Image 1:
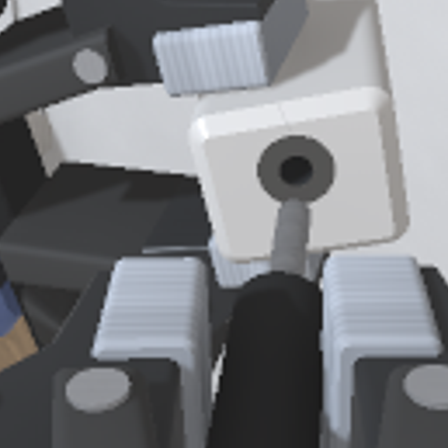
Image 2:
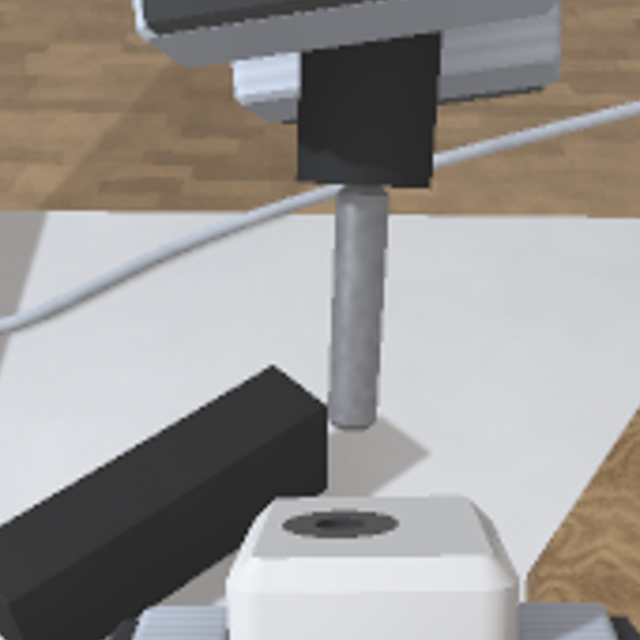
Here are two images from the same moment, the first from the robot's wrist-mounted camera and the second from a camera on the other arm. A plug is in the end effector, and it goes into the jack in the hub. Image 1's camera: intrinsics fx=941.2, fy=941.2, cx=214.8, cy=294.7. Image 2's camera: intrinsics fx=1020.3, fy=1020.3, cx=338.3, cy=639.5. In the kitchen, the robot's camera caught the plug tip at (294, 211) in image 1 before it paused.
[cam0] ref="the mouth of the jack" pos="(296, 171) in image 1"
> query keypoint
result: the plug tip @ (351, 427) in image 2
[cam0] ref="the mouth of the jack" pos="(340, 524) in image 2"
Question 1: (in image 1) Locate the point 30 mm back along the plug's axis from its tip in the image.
(270, 391)
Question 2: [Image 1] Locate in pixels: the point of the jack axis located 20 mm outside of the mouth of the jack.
(292, 257)
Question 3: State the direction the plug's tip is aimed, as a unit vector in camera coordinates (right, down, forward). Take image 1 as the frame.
[0.14, -0.64, 0.76]
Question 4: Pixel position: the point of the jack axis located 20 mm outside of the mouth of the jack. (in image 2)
(335, 272)
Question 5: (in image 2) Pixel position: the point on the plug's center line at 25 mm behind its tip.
(368, 78)
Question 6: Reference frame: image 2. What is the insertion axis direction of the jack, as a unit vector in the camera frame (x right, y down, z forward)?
[0.02, 0.94, 0.34]
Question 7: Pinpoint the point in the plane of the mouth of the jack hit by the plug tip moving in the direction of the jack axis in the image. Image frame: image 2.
(353, 524)
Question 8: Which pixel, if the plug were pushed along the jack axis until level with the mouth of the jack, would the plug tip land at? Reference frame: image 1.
(296, 178)
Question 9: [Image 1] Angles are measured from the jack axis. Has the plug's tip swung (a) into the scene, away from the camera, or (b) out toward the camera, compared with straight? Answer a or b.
b
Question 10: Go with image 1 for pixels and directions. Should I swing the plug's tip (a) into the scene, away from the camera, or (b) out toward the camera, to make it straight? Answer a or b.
a
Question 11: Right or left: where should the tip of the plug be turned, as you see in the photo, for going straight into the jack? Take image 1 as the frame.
left
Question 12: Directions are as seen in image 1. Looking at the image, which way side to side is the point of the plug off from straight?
Right
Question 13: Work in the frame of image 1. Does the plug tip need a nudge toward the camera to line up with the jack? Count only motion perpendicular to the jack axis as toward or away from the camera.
yes
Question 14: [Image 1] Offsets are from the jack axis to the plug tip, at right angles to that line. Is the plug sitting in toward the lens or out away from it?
out
